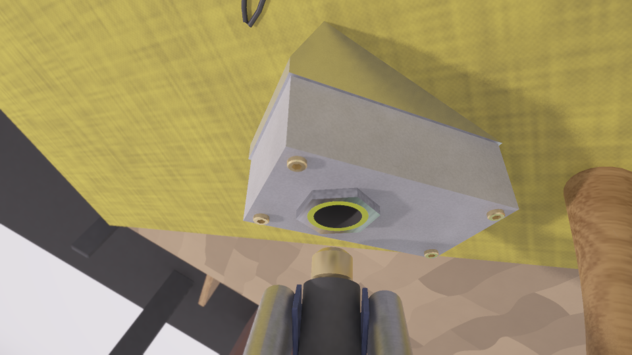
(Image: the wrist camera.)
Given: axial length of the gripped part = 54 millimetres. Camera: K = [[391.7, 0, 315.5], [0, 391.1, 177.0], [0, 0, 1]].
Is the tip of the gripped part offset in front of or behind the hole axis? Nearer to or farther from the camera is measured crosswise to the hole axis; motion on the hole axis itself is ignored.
behind
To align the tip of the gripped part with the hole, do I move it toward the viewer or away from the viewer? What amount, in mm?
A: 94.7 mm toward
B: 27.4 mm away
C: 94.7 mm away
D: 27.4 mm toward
D
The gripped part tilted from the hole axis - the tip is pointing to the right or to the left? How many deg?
right, 2 deg
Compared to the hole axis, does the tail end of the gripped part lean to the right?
no
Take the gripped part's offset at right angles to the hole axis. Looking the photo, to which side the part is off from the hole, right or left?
Left
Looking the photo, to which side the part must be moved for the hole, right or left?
Right
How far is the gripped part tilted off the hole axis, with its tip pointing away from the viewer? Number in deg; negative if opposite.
0
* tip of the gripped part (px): [332, 252]
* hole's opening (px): [337, 217]
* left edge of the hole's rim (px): [313, 217]
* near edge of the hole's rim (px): [337, 204]
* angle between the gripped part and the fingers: 37 deg
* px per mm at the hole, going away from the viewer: 1.4
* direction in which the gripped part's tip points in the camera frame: [0.05, -0.83, 0.56]
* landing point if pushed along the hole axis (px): [332, 249]
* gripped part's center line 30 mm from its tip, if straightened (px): [333, 330]
